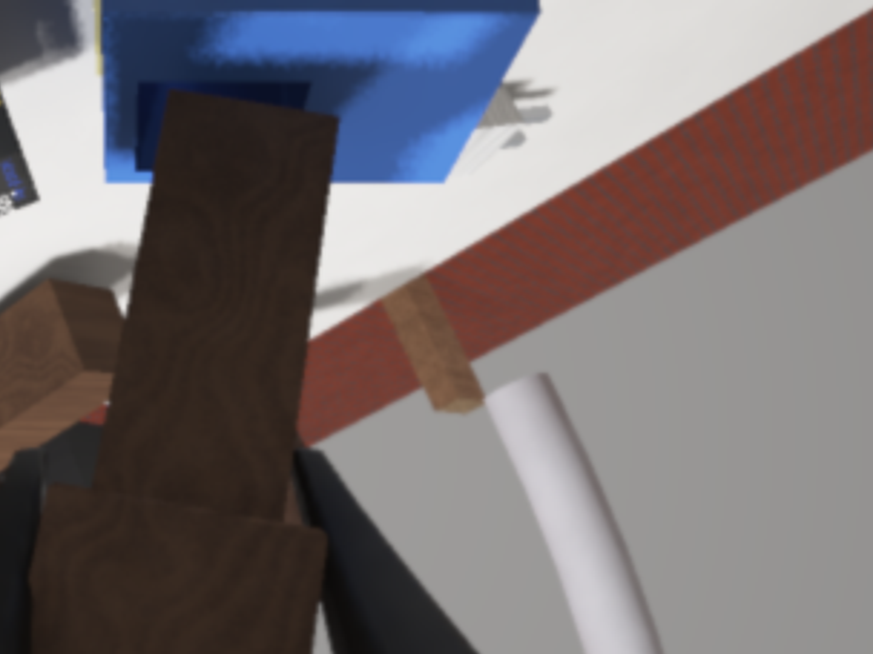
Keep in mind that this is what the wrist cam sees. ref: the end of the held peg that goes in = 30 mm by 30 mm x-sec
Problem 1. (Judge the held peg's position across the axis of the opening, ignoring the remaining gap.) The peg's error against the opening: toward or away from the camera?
Toward

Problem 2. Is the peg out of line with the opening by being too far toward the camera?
Yes

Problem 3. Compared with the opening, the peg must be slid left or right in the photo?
Left

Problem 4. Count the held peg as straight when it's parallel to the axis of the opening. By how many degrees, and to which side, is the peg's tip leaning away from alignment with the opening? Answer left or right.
10 degrees, right

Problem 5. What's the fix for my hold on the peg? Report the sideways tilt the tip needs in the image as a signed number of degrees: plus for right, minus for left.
-10°

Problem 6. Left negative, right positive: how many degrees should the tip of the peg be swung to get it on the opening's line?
-10°
